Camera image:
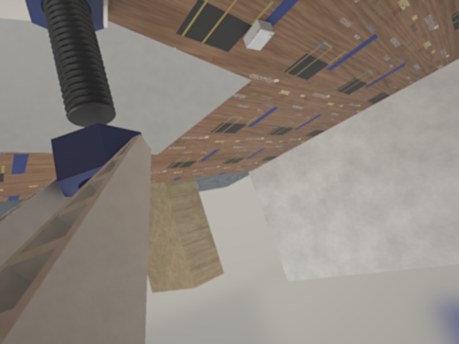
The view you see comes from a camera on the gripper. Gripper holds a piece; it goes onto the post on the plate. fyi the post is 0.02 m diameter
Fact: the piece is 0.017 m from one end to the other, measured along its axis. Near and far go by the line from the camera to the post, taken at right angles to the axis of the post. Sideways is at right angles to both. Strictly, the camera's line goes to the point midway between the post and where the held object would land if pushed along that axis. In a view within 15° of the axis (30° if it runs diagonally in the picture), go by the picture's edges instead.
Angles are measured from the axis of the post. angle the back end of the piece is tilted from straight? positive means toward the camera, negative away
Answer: +2.4°
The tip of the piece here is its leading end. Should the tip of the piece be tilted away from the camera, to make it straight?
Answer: No
